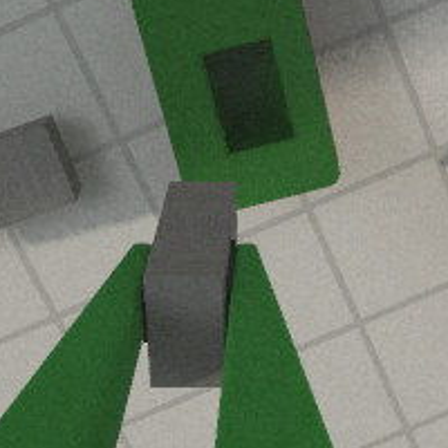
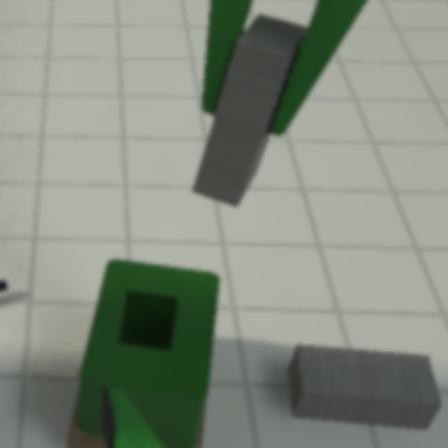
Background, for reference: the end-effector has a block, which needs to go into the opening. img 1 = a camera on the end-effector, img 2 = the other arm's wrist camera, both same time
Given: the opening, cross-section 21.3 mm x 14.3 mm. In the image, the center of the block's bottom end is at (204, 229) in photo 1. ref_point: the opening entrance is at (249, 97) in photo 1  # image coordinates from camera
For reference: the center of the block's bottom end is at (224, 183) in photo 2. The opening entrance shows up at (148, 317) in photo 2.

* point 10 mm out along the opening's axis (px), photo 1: (252, 108)
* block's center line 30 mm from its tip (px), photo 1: (190, 310)
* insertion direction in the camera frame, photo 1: [-0.09, -0.31, 0.95]
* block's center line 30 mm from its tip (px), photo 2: (263, 65)
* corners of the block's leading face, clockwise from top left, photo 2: (212, 159), (256, 174), (237, 208), (191, 192)
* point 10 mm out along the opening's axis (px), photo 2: (151, 290)
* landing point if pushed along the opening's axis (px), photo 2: (201, 292)
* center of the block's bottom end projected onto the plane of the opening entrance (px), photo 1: (202, 173)
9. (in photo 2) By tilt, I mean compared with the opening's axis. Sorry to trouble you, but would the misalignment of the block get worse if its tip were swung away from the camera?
No
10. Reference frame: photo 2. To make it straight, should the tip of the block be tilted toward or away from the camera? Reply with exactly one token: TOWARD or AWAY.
AWAY
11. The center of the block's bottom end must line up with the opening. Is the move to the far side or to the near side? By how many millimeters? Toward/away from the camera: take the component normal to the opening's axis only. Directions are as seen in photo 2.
near side, 13.3 mm
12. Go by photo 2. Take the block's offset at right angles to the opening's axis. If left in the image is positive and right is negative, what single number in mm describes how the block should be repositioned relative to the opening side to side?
+13.2 mm
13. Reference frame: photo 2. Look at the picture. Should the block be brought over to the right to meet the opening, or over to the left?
left
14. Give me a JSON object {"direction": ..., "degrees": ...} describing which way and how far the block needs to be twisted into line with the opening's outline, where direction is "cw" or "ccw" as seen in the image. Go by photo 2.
{"direction": "ccw", "degrees": 13}
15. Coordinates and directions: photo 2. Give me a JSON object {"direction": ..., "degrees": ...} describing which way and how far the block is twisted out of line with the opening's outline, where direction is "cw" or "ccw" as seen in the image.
{"direction": "cw", "degrees": 13}
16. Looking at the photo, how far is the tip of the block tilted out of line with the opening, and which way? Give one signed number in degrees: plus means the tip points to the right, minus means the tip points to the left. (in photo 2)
-6°
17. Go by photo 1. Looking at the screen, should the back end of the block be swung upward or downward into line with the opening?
upward
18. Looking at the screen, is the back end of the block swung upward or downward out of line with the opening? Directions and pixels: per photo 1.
downward
